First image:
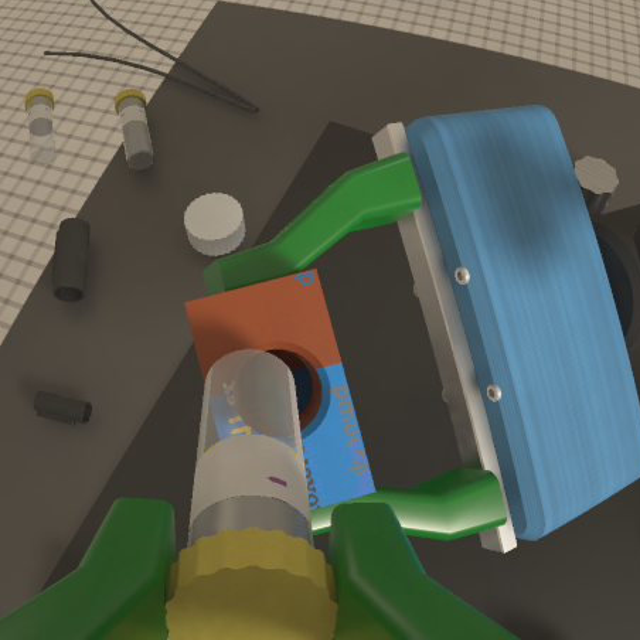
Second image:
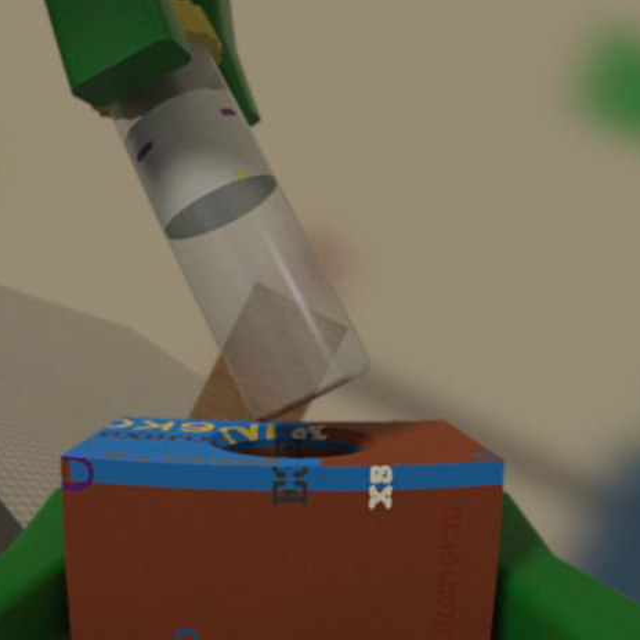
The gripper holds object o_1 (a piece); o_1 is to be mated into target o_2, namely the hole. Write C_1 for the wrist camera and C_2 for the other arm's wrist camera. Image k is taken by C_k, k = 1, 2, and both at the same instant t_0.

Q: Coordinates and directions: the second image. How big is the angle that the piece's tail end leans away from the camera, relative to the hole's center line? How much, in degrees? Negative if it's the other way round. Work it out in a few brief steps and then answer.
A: If it were straight, the piece would be seen about 83° from end-on
It's seen about 88° from end-on
Its tail end leans 88 - 83 = 5° away from the camera, so its tip points towards the camera
Answer: 5
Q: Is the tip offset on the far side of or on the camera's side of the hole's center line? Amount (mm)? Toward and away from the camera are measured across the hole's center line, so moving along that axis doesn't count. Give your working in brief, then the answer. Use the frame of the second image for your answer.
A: Tip at (316, 396), hole at (292, 440)
Gap along the axis ≈ 5.5 mm
Pushed straight in, it lands at (315, 432)
Its miss has a component of 7.4 px away from the camera
Scale that way ≈ 1.29 px/mm
Offset = 7.4 / 1.29 = 5.7 mm
Answer: 5.7 mm to the far side
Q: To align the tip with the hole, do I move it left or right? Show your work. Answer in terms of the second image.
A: Tip at (316, 396), hole at (292, 440)
Gap along the axis ≈ 5.5 mm
Pushed straight in, it lands at (315, 432)
Its miss has a component of 23.1 px right
Scale that way ≈ 6.94 px/mm
Offset = 23.1 / 6.94 = 3.3 mm
Answer: left
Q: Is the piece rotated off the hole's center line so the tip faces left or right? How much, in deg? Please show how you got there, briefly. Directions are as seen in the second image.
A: Tip at (316, 396)
50 mm back along its center line: (175, 115)
If it were straight, that would be at (317, 70)
The difference has a component of 144.2 px left
At about 6.24 px/mm, that's 144.2 / 6.24 = 23.1 mm
Its tail end leans asin(23.1 / 50) = 28° that way, so its tip points right
Answer: 28° right
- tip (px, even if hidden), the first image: (249, 386)
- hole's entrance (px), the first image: (278, 393)
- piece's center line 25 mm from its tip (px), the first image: (250, 454)
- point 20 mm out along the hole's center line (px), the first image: (281, 399)
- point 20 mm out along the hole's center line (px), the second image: (294, 298)
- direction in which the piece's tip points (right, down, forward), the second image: [0.45, 0.87, -0.20]
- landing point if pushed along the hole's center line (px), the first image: (250, 385)
